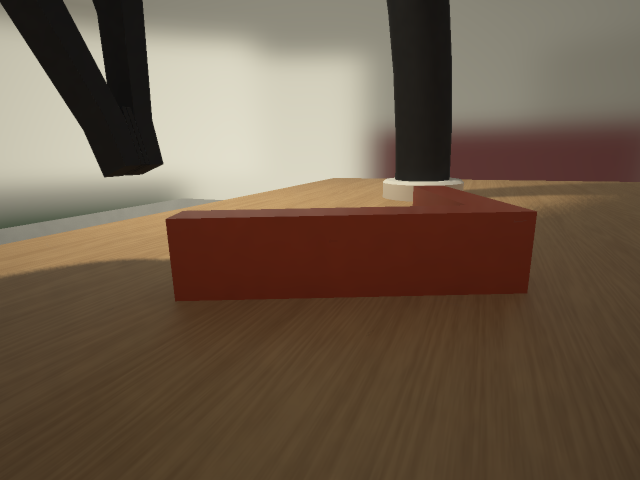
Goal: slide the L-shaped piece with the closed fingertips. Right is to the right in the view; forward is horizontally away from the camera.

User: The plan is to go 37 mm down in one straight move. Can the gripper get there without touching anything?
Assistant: Yes
